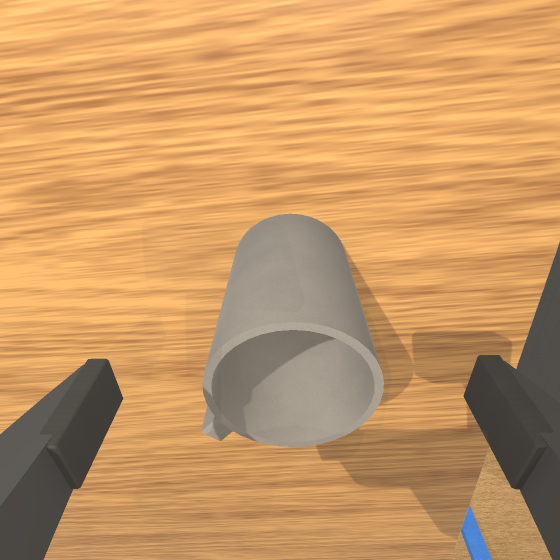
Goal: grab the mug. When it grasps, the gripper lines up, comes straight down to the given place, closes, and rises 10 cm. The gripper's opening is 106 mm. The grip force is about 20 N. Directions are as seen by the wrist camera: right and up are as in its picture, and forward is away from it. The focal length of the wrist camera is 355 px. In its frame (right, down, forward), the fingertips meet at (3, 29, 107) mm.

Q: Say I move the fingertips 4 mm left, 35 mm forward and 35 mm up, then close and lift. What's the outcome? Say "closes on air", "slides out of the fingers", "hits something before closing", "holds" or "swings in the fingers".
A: slides out of the fingers

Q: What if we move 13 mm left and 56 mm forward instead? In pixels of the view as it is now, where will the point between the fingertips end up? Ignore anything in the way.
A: (258, 344)

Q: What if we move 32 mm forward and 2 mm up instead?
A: (289, 349)

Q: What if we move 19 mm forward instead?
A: (289, 363)

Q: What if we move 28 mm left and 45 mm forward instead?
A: (221, 348)
